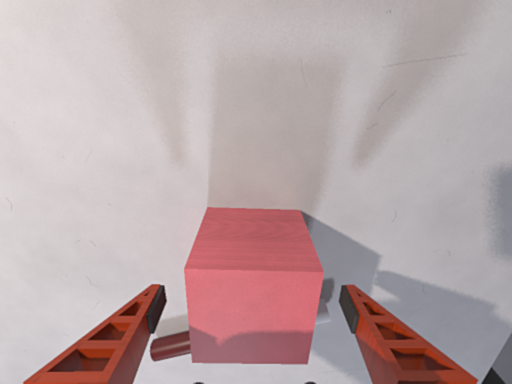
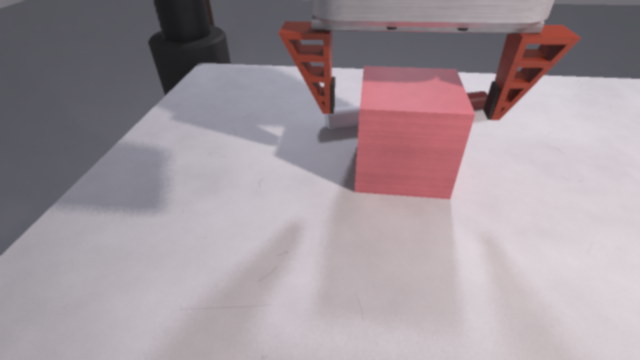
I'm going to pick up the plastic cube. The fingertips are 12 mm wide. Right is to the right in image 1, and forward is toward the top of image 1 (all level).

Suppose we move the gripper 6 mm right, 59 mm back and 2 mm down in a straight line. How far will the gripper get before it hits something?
All the way
